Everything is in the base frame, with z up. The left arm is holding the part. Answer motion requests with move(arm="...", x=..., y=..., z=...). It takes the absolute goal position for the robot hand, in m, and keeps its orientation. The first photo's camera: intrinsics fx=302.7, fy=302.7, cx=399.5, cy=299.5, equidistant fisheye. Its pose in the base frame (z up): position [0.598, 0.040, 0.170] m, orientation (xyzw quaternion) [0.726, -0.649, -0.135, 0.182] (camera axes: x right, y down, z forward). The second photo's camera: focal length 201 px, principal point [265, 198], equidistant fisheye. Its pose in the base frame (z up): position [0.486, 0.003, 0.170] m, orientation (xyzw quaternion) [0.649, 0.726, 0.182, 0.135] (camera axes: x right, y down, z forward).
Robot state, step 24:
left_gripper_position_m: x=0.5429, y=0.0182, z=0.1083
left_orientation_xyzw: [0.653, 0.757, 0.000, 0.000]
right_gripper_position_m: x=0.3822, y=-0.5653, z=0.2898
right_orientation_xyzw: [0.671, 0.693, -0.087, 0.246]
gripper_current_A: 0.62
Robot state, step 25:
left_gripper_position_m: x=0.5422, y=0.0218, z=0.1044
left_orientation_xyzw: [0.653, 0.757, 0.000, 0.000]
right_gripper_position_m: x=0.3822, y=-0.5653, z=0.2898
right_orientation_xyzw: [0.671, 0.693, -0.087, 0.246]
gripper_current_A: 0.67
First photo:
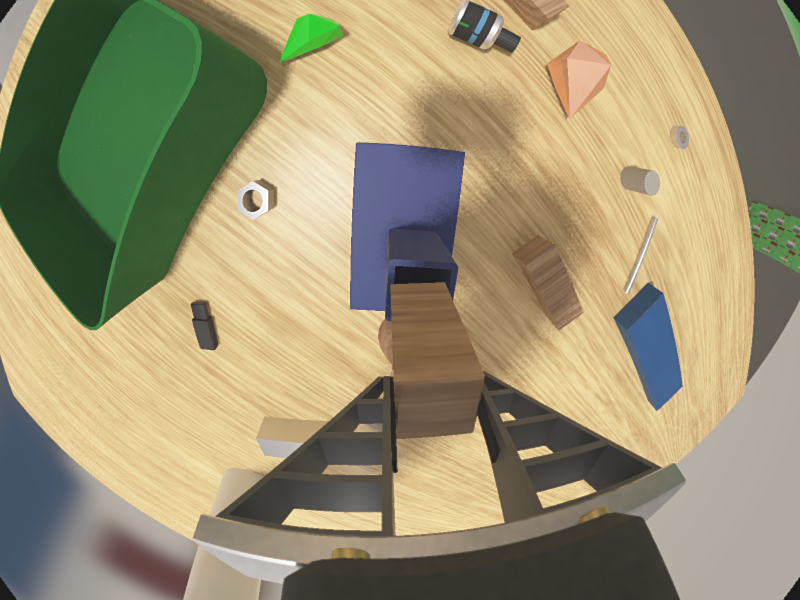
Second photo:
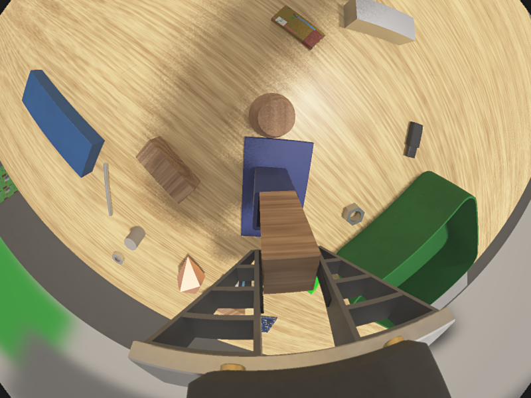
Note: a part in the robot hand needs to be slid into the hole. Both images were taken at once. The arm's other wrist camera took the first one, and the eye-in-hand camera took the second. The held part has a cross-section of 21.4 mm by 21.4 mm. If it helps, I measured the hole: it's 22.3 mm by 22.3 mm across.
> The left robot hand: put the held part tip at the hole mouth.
move(arm="left", x=0.5477, y=0.0212, z=0.1030)

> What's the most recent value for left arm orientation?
[0.653, 0.757, 0.000, 0.000]

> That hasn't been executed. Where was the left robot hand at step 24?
x=0.5429, y=0.0182, z=0.1083
